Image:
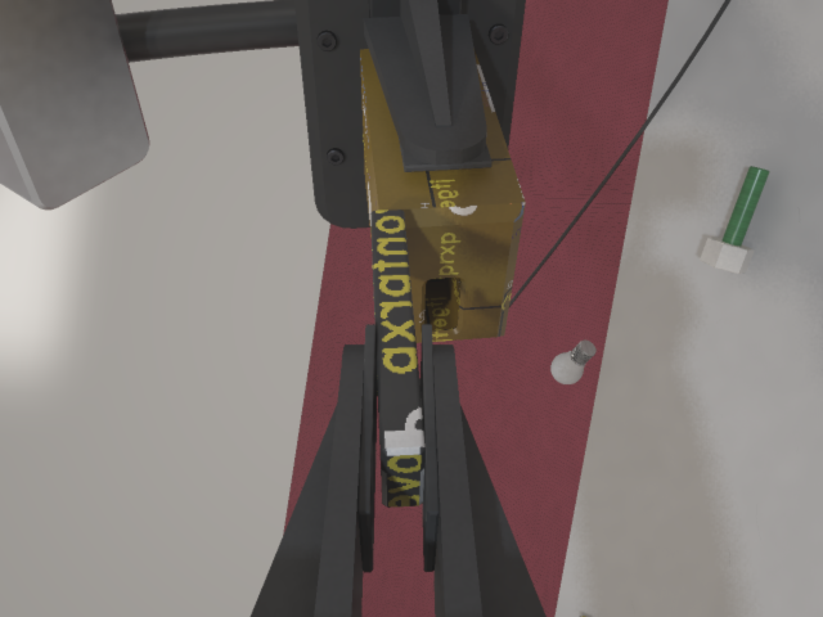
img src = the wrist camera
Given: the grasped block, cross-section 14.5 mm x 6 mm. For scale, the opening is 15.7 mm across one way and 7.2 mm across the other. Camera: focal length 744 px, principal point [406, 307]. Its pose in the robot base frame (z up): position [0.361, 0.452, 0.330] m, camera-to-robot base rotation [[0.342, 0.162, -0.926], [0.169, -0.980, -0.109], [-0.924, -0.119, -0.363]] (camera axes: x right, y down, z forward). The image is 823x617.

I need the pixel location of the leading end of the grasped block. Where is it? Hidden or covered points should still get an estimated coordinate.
[387, 239]

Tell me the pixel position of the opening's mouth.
[442, 308]

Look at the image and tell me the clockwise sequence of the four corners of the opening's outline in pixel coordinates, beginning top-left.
[426, 282], [462, 279], [457, 332], [424, 334]

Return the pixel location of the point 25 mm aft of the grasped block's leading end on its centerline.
[394, 340]

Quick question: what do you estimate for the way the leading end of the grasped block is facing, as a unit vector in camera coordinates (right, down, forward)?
[-0.06, -0.71, 0.70]

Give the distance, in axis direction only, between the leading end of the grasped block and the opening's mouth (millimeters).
1

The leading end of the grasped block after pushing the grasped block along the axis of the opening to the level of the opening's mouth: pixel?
[387, 235]

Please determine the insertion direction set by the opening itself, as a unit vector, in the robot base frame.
[-0.78, 0.62, -0.07]

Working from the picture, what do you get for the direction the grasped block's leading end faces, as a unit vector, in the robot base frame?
[-0.78, 0.61, -0.11]

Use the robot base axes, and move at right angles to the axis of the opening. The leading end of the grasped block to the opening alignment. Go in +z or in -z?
-z

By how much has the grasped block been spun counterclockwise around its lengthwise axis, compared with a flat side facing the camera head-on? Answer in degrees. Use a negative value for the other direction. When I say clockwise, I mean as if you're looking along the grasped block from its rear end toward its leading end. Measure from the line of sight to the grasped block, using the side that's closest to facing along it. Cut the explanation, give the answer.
-2

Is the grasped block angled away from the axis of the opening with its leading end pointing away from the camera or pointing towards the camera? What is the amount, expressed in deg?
2° away

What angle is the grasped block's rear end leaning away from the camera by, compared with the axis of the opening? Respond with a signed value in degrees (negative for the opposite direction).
-2

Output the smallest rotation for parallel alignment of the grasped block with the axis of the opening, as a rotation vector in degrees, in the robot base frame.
[2, 2, 0]

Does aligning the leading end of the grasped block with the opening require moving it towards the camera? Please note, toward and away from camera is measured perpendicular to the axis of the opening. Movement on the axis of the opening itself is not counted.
no

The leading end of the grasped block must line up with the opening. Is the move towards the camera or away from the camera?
away

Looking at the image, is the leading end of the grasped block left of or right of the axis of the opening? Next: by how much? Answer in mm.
8 mm left
